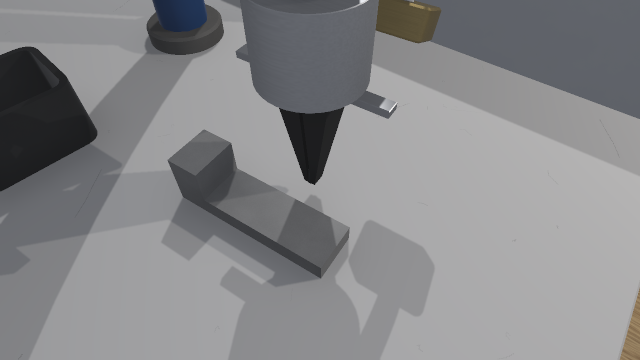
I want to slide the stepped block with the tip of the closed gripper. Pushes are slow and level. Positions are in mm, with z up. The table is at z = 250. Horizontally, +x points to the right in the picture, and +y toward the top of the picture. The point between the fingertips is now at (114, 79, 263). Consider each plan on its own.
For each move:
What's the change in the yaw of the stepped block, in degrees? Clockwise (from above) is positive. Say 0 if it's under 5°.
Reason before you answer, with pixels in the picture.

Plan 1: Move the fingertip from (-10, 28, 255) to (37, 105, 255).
Center of mass: (245, 198)
Path: (154, 236) to (228, 163)
Looking along the push, its line passes 43 mm left of the center of mass.
Pushing on the left turns it clockwise.
Answer: 40

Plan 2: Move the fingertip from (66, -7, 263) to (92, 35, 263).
Center of mass: (245, 198)
Path: (244, 271) to (285, 223)
Looking along the push, its line passes 41 mm right of the center of mass.
Pushing on the right turns it counterclockwise.
Answer: -19
